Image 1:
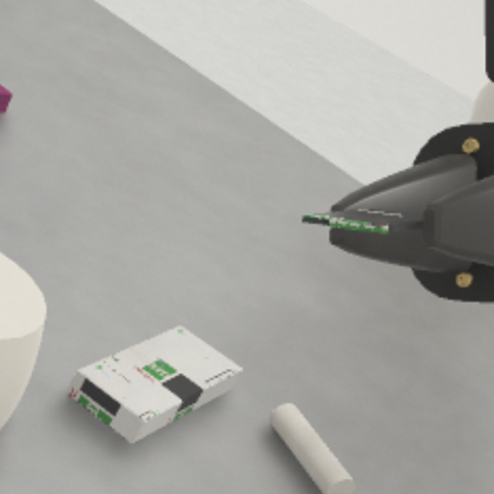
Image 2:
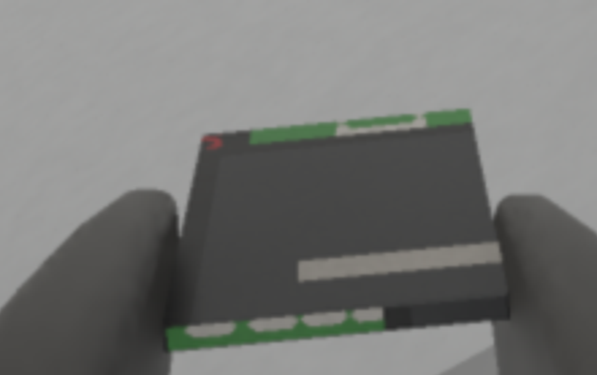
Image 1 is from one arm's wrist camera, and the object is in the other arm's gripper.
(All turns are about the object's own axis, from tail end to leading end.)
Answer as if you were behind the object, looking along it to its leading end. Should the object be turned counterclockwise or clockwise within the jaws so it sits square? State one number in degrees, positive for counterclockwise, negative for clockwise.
-7
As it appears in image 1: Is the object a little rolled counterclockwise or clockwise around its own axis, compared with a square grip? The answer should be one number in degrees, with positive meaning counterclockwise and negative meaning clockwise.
-7
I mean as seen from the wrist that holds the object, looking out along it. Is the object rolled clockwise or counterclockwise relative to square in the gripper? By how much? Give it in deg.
7 degrees counterclockwise
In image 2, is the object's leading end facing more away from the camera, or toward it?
Away
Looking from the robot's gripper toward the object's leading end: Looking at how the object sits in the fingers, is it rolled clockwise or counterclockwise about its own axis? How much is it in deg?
7 degrees counterclockwise
